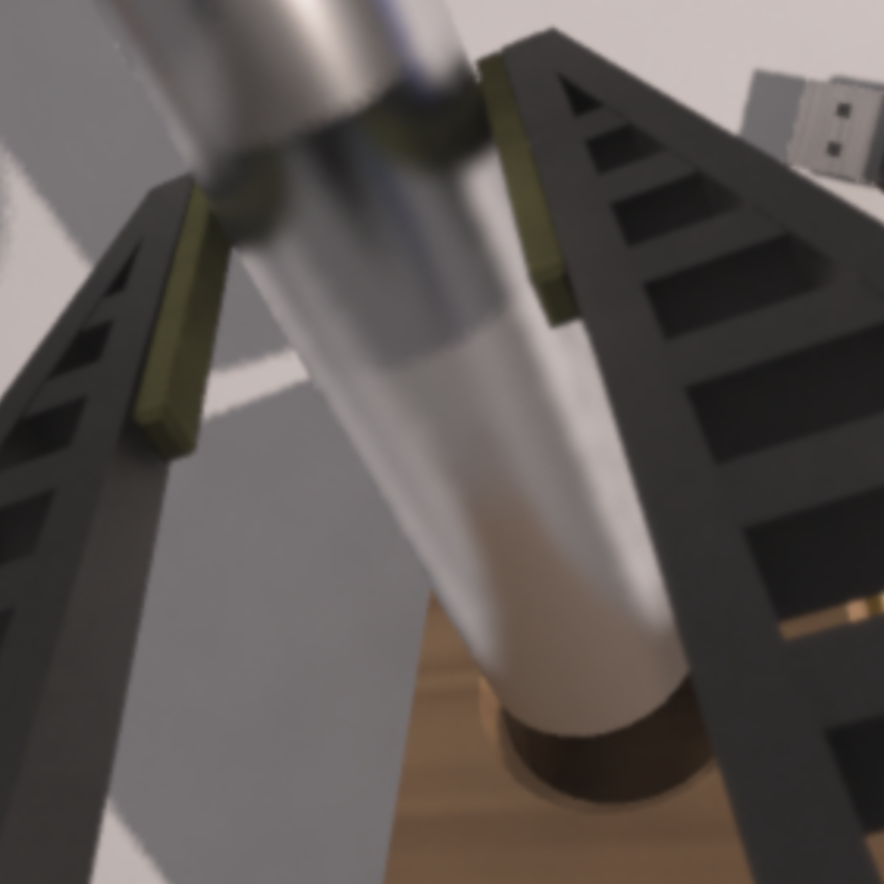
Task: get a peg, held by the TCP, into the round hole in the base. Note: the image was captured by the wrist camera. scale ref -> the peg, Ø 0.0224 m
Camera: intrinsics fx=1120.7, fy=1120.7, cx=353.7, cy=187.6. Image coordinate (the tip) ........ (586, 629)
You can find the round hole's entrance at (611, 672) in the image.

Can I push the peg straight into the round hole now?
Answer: Yes. It's lined up and straight, so guide it straight in.
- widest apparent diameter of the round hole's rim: 243 px
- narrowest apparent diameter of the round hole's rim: 214 px
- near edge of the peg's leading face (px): (632, 722)
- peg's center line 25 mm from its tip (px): (499, 454)
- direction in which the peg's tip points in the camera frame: [0.40, 0.80, 0.44]
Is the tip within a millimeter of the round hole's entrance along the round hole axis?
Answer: no
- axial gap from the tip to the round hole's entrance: 8 mm
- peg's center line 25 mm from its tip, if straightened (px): (499, 454)
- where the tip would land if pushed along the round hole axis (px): (611, 679)
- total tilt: 0.0°
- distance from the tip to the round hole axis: 1 mm
